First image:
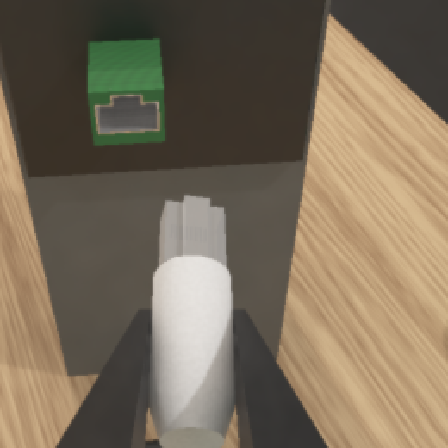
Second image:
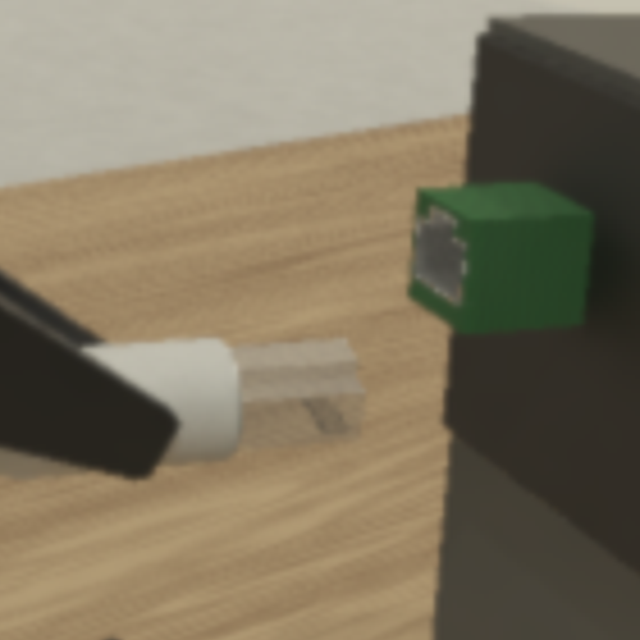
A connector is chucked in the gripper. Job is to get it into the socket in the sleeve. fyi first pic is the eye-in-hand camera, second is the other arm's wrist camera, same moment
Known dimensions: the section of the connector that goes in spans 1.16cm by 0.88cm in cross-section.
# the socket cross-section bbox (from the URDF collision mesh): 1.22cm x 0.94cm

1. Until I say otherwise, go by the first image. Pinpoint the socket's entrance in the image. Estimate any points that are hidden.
(127, 118)

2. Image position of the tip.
(191, 213)

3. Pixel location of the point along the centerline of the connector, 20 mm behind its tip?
(191, 299)

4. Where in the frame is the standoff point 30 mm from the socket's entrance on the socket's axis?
(131, 231)

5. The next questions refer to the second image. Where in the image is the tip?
(347, 389)

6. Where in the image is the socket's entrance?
(438, 260)

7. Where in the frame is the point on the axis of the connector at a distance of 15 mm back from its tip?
(224, 399)

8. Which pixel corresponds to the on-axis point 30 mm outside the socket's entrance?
(213, 275)

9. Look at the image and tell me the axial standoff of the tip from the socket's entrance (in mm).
17.2 mm

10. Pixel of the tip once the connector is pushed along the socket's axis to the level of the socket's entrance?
(475, 377)

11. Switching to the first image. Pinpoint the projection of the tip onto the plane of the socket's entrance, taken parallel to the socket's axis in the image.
(185, 154)

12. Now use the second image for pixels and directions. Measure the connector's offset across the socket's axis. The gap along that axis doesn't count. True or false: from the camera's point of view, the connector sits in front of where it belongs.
True

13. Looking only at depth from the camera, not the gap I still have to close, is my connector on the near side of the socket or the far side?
It's on the near side.

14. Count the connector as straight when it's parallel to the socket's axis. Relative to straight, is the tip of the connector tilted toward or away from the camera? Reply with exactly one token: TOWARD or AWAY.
TOWARD

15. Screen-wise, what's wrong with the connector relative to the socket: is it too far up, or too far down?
It's too far down on the screen.

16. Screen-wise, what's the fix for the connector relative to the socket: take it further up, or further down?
Take it further up on the screen.

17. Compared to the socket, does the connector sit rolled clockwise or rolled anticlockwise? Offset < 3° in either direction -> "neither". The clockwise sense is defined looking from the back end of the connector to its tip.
Clockwise

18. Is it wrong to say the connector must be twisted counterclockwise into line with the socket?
No

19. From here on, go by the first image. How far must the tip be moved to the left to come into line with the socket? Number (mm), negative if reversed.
11.5
